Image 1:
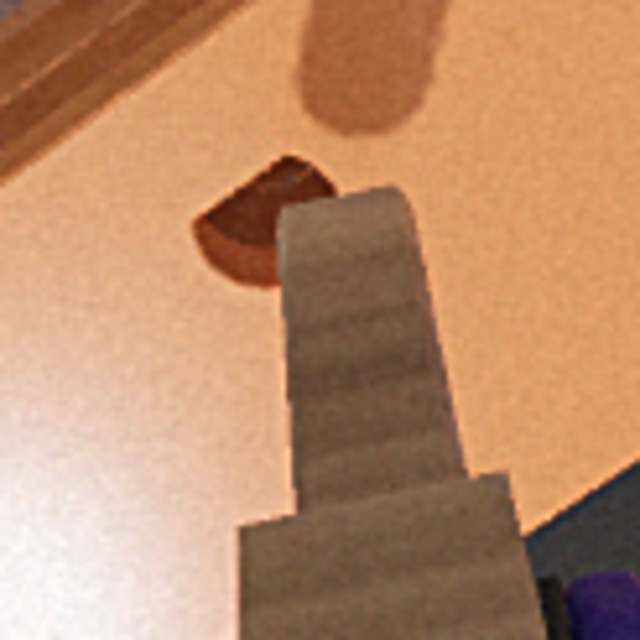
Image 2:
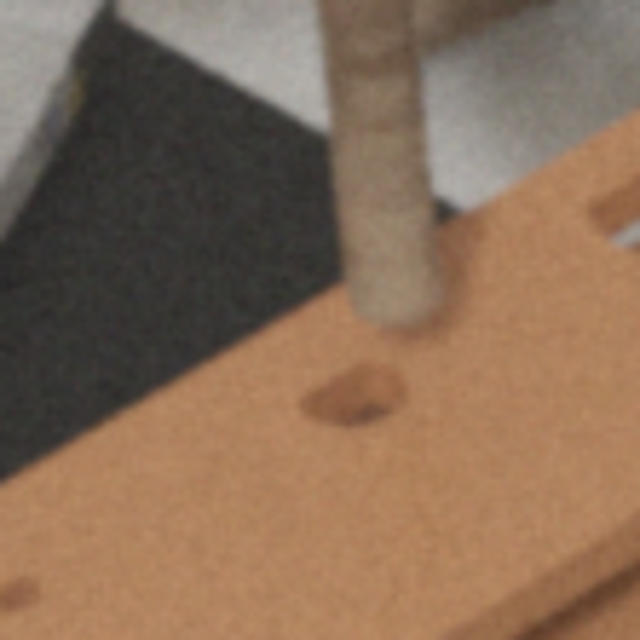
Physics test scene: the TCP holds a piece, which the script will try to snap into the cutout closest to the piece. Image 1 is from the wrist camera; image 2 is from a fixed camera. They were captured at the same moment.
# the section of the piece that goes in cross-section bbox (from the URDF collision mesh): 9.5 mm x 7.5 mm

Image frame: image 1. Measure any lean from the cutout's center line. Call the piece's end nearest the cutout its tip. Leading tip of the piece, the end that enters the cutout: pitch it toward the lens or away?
Toward the lens

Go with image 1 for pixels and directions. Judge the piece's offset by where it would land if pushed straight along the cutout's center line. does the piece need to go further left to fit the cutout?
yes

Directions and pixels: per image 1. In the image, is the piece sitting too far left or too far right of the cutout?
Right

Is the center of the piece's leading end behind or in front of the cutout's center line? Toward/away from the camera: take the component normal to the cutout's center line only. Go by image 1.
In front

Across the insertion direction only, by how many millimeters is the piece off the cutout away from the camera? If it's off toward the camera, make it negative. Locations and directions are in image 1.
-3.2 mm

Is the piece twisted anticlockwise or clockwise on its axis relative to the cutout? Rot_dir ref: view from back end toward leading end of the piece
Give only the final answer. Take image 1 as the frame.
Clockwise

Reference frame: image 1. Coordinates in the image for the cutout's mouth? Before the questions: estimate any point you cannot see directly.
(268, 221)

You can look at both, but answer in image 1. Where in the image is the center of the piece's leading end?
(346, 226)

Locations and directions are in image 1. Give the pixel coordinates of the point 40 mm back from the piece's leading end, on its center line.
(389, 548)

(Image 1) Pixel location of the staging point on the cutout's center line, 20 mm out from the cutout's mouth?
(275, 366)

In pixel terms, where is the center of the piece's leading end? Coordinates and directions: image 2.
(396, 303)

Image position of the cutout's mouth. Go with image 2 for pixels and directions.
(353, 391)

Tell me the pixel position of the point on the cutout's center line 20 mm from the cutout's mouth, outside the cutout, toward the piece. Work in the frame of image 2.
(335, 234)

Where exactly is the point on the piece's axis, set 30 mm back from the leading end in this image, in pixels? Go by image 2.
(369, 49)

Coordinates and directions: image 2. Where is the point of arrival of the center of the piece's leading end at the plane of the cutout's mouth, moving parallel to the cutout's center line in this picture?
(402, 364)

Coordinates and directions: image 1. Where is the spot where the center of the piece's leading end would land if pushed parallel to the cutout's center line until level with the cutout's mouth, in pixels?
(340, 175)

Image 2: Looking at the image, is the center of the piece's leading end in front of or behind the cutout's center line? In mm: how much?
Behind, 3.4 mm
